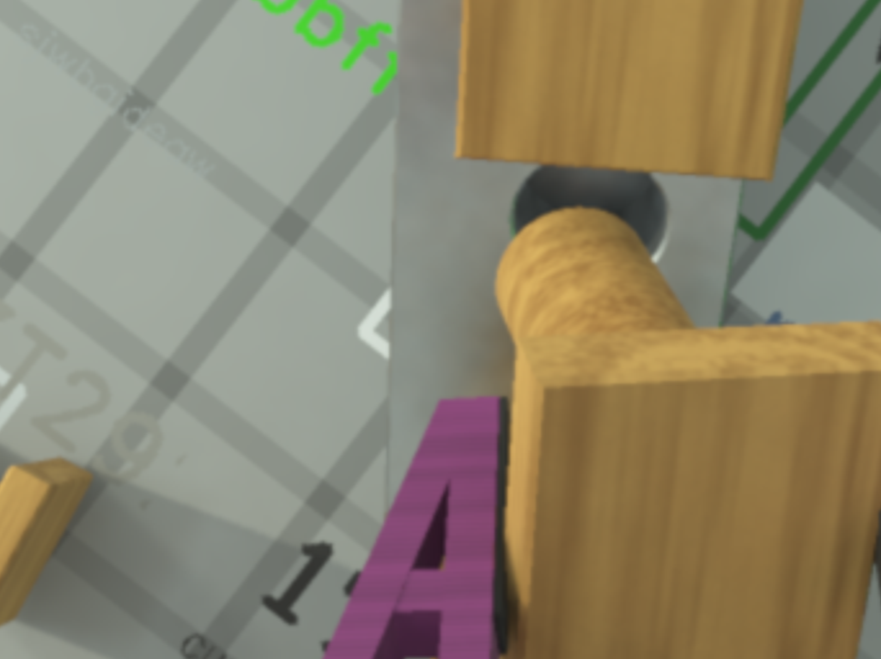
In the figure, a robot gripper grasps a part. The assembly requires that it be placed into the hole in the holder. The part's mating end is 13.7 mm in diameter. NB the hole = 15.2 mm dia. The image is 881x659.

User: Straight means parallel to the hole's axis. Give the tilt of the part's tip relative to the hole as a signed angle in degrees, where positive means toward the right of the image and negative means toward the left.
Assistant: -13°

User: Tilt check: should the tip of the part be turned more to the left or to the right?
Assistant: right

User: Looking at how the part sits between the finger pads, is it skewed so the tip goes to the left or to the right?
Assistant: left

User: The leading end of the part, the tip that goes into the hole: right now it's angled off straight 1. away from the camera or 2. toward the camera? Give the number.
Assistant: 1

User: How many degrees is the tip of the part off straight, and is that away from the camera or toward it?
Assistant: 6°, away from the camera

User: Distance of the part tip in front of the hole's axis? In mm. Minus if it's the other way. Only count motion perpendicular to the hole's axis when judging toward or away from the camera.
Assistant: 5.5

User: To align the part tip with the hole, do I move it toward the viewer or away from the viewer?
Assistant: away

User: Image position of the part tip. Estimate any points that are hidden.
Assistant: (572, 279)

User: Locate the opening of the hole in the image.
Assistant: (590, 222)

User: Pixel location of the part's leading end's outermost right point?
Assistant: (648, 271)

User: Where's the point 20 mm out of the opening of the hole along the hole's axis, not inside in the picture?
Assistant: (591, 336)

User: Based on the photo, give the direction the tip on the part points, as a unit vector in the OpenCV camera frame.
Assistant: [-0.21, -0.47, 0.85]

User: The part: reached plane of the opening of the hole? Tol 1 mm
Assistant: no

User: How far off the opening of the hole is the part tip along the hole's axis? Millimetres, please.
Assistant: 19.3 mm

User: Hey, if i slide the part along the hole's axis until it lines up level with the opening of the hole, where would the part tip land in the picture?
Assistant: (573, 173)

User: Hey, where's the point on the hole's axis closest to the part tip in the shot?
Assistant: (591, 331)
